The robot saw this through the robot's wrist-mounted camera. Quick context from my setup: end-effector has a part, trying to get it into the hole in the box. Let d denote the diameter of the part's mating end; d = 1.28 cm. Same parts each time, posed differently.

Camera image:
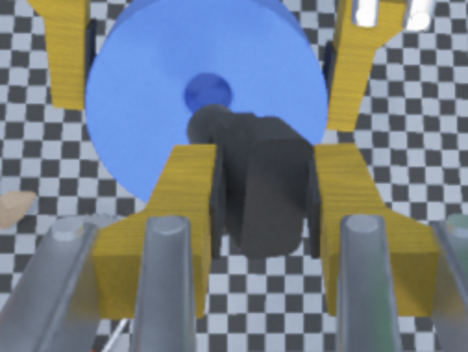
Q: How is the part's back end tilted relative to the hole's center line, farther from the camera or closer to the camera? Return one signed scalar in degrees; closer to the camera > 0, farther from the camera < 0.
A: 2

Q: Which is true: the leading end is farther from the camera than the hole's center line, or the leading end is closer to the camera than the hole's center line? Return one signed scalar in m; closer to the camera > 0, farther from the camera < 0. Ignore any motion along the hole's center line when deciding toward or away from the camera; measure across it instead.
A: 0.0015
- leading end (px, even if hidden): [211, 128]
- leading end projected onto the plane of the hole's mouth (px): [211, 92]

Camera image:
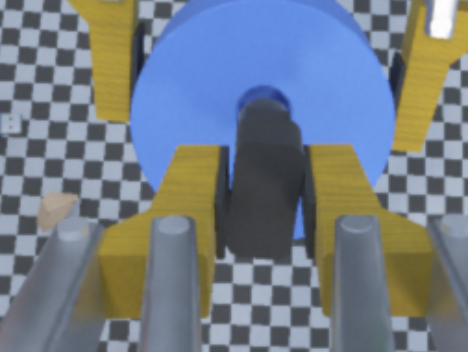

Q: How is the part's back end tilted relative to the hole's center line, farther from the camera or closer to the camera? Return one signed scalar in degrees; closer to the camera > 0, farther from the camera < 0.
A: 0

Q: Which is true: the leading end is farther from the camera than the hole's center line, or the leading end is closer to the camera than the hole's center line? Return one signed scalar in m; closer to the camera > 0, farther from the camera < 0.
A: 0.0000
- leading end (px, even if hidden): [263, 121]
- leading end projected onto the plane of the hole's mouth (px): [263, 112]

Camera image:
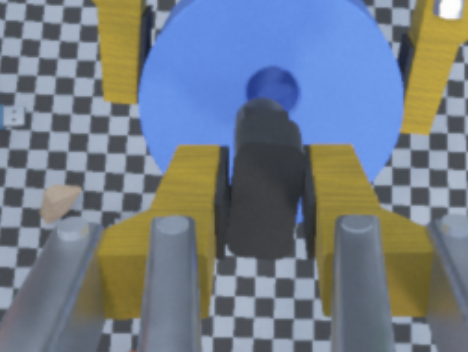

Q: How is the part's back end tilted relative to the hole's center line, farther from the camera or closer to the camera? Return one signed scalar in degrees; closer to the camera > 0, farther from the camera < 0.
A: 0

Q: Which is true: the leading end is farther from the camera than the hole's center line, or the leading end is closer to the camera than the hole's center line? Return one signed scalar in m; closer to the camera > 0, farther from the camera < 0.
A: -0.0043
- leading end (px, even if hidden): [261, 121]
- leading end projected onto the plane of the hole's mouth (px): [261, 110]

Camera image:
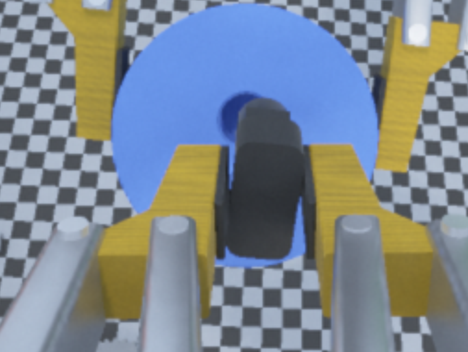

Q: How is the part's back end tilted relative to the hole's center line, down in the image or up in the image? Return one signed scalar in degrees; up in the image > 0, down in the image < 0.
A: -15

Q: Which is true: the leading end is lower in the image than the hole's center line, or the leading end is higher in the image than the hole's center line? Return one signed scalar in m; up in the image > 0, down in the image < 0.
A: 0.0003
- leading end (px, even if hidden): [263, 121]
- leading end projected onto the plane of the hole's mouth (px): [263, 119]

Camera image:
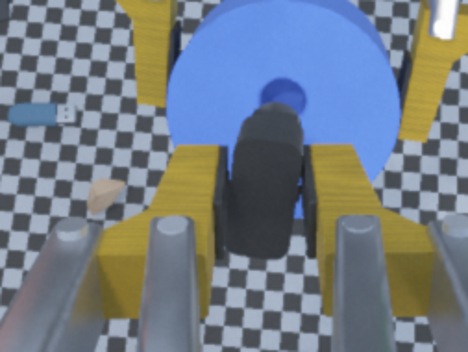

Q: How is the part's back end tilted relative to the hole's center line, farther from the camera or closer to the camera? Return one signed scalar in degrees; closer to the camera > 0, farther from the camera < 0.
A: 2

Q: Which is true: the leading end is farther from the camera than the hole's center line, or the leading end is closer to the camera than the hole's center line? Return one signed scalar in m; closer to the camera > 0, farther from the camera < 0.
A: 0.0041
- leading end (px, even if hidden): [275, 126]
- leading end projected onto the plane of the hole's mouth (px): [281, 87]

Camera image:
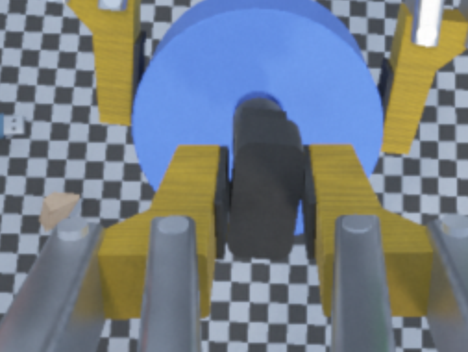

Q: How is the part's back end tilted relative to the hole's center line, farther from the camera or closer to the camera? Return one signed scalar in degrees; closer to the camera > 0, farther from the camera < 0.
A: 0

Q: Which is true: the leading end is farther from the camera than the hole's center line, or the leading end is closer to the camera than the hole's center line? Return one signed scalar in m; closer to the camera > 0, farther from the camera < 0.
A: 0.0044
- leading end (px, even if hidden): [258, 121]
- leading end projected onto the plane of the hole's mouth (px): [258, 101]

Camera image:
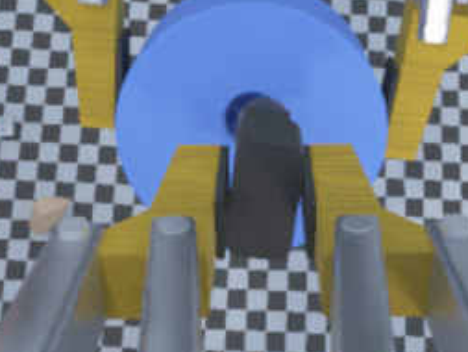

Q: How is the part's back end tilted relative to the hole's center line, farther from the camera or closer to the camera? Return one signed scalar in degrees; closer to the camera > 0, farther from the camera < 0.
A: 0

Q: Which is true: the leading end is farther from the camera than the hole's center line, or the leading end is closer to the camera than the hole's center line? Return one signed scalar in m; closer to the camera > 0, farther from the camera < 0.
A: -0.0003
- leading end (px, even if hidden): [263, 121]
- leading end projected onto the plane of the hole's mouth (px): [263, 121]
